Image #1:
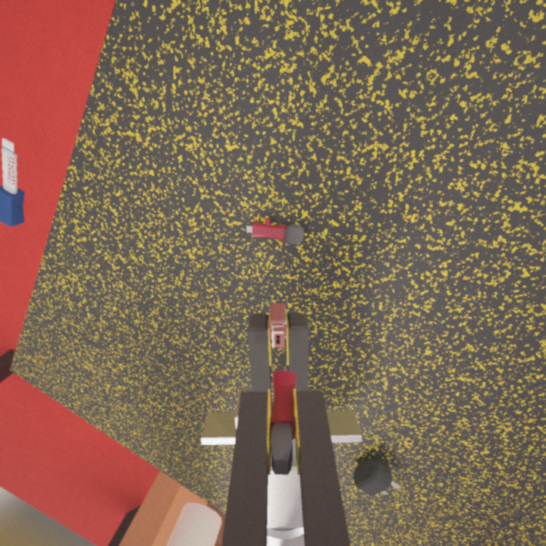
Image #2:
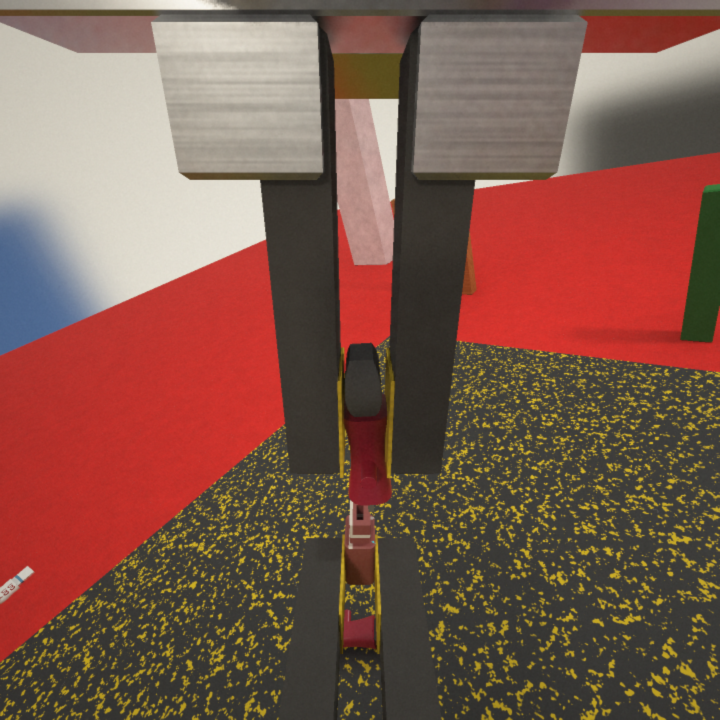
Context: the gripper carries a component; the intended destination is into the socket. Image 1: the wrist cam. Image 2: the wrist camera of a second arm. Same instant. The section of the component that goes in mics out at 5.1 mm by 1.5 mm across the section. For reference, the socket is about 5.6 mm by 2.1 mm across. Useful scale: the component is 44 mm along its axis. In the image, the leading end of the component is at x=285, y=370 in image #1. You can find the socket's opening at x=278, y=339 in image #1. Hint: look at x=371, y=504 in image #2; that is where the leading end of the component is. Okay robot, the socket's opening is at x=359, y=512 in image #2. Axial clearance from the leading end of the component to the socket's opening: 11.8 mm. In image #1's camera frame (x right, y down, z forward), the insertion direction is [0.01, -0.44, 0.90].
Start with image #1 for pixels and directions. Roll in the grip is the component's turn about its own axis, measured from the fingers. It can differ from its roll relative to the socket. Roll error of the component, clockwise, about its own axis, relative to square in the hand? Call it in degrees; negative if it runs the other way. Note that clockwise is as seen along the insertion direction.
0

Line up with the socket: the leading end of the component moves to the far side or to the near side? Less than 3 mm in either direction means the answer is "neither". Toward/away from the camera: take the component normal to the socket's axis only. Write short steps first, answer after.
Image #1: tip at x=285, y=370, socket at x=278, y=339
Image #2: tip at x=371, y=504, socket at x=359, y=512
Let g be the gap along the axis, d the offset away from image #1's camera, and s the offset to the right in image #1
s ≈ 2.9 mm
In image #1 it looks 13.9 mm out along the axis: 0.63 g + 0.78 d - 0.01 s = 13.9
In image #2 it looks 1.8 mm out along the axis: 0.68 g - 0.73 d = 1.8
Solving: g = 11.7 mm, d = 8.4 mm
Answer: near side

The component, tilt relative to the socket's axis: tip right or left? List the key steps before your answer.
Tip at x=285, y=370
30 mm back along its center line: x=282, y=429
If it were straight, that would be at x=287, y=428
The difference has a component of 4.8 px left
At about 2.65 px/mm, that's 4.8 / 2.65 = 1.8 mm
Its back end leans asin(1.8 / 30) = 3° that way, so its tip points right
Answer: right

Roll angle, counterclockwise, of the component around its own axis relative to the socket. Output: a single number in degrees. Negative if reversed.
0

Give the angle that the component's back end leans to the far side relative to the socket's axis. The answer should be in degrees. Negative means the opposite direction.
1

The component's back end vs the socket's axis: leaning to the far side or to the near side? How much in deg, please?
1° to the far side

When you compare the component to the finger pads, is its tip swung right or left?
right

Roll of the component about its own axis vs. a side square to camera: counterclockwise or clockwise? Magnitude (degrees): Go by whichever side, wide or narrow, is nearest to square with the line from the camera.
Can't tell exactly from this view: somewhere between 7° clockwise and 21° counterclockwise. I'd look again from closer, or from another side.
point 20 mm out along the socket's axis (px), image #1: x=278, y=369
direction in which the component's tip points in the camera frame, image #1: [0.07, -0.45, 0.89]
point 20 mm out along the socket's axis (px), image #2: x=359, y=458
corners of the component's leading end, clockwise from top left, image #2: x=368, y=497, x=373, y=497, x=374, y=512, x=368, y=512
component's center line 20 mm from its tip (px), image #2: x=367, y=443
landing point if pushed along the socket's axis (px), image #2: x=370, y=536
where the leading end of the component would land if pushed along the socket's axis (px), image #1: x=284, y=353
